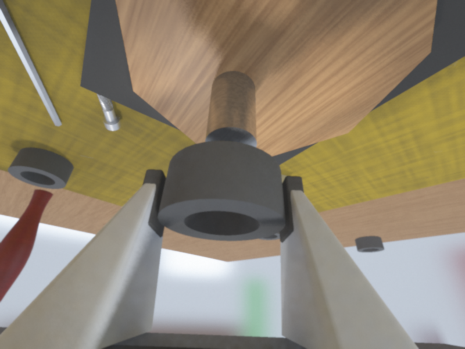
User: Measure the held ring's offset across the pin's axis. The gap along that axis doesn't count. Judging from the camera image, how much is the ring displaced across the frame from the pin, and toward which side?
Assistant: 1.5 mm toward the left
